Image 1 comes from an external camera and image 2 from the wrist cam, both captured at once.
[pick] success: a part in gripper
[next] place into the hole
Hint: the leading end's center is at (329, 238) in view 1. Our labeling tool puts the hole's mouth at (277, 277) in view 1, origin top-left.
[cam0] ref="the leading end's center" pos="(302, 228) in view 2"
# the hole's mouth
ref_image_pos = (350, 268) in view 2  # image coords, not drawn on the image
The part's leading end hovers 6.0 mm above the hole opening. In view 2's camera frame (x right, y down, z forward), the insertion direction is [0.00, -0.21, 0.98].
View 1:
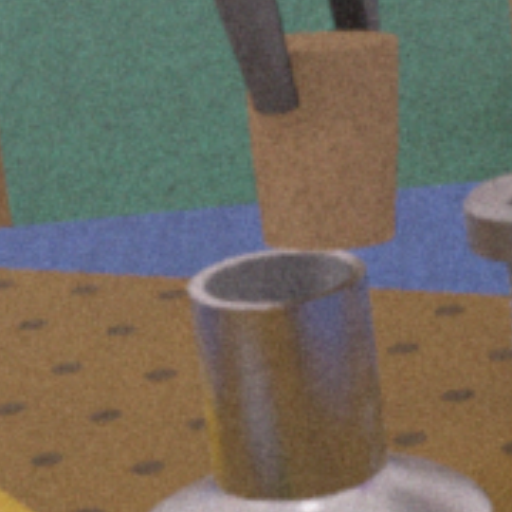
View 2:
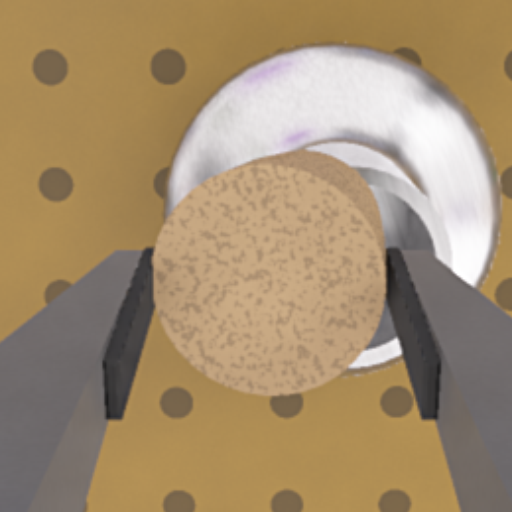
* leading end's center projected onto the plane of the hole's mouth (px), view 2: (302, 222)
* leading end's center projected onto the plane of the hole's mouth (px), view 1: (332, 265)
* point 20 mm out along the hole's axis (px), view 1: (266, 188)
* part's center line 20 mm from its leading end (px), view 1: (324, 146)
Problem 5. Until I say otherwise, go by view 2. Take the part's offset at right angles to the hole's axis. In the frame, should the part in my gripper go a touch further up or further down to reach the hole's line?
down
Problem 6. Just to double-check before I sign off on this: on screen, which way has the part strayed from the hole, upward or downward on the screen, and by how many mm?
Upward, 8.6 mm
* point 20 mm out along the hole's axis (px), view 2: (359, 294)
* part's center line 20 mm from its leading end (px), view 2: (288, 250)
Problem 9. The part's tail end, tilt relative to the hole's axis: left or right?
left
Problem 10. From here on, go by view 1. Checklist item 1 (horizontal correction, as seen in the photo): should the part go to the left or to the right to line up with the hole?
Left
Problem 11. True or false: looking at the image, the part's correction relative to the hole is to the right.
False
